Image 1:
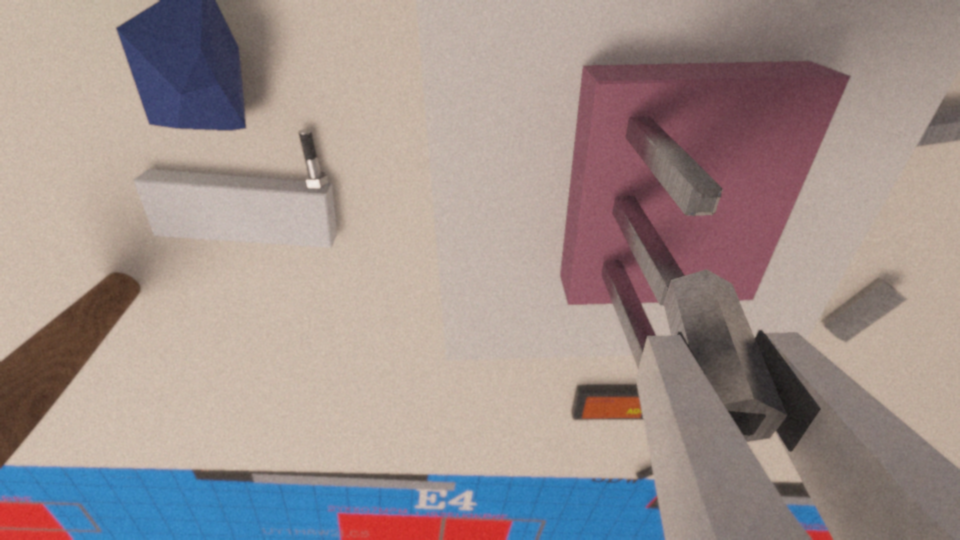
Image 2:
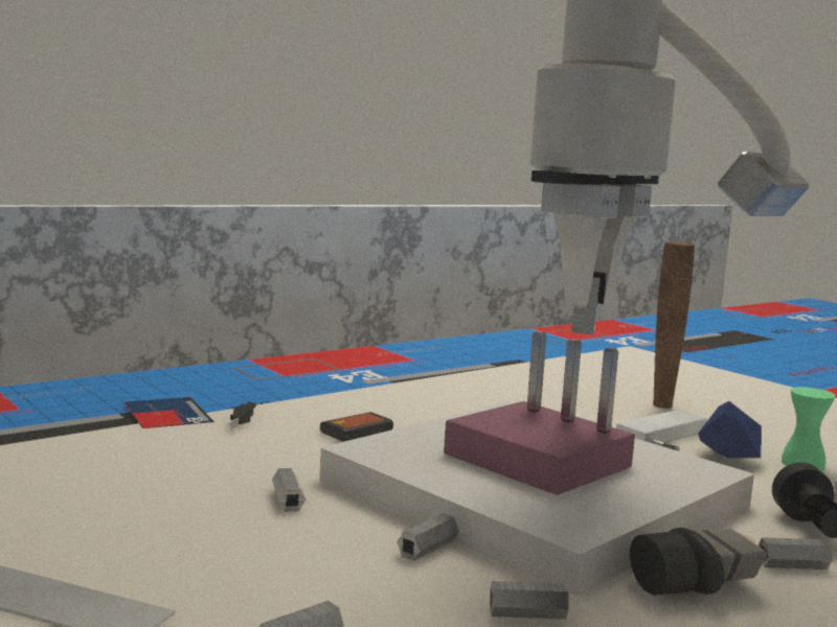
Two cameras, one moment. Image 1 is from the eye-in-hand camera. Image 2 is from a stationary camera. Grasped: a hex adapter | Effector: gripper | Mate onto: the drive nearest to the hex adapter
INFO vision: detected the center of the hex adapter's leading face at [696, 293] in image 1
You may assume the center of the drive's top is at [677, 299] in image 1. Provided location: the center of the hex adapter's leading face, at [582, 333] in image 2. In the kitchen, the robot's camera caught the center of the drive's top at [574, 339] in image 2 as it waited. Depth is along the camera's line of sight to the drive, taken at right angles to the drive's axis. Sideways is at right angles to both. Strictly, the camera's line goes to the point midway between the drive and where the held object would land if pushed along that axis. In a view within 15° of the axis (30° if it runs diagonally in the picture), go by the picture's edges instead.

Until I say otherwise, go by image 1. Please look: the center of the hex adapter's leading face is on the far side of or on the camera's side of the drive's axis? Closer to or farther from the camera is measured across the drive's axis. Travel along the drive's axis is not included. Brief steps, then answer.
Image 1: leading end at [696, 293], drive at [677, 299]
Image 2: leading end at [582, 333], drive at [574, 339]
Let g be the gap along the axis, d the offset away from image 1's camera, and s the offset to the right in image 1
s ≈ 4.2 mm
In image 1 it looks 0.6 mm out along the axis: 0.72 g + 0.7 d - 0.02 s = 0.6
In image 2 it looks 4.1 mm across the axis (right is positive): -1.0 d + 0.01 s = 4.1
Solving: g = 4.9 mm, d = -4.1 mm
So: camera's side
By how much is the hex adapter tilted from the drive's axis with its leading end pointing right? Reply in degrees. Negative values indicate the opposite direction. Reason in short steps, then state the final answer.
Leading end at [696, 293]
30 mm back along its center line: [735, 413]
If it were straight, that would be at [768, 406]
The difference has a component of 32.8 px left
At about 6.36 px/mm, that's 32.8 / 6.36 = 5.2 mm
Its back end leans asin(5.2 / 30) = 10° that way, so its leading end points right
So: 10
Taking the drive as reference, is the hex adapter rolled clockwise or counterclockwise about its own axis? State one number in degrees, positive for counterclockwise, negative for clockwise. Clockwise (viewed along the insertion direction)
1
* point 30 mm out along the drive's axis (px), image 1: [737, 403]
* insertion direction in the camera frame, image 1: [-0.02, -0.59, 0.81]
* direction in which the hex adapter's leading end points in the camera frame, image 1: [0.13, -0.65, 0.75]
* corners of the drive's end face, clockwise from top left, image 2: [568, 339], [573, 338], [580, 340], [575, 341]
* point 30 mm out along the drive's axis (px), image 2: [579, 288]
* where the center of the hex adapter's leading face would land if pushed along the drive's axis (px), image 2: [581, 342]
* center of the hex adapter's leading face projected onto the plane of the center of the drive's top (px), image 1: [687, 279]
